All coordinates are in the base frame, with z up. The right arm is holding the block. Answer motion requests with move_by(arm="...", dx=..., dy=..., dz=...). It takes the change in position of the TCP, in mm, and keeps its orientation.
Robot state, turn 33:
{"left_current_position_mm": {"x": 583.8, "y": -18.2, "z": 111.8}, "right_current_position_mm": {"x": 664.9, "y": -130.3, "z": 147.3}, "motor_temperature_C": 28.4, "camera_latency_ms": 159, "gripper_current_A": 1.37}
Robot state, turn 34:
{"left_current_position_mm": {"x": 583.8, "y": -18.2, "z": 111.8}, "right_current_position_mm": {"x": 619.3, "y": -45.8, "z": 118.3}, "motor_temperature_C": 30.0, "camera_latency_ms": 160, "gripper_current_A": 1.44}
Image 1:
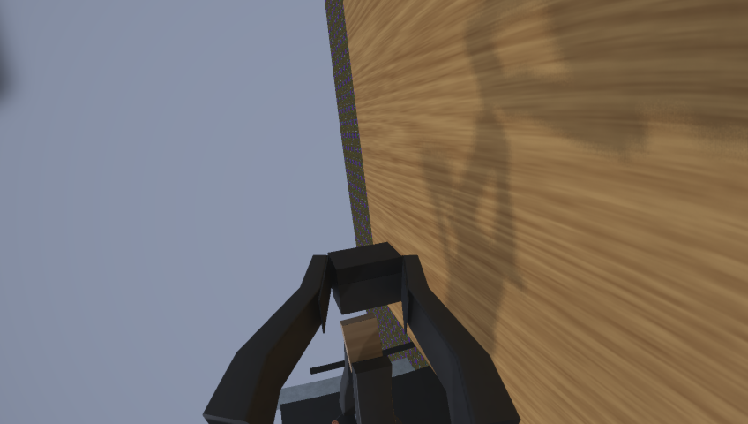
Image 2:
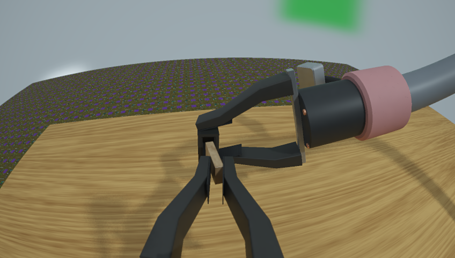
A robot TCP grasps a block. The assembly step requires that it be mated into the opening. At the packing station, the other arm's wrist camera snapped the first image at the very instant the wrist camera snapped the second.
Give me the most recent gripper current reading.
1.44 A

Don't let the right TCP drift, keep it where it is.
move_by(arm="right", dx=0.0, dy=0.0, dz=0.0)

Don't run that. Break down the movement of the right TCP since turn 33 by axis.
{"x": -45.6, "y": 84.5, "z": -29.0}
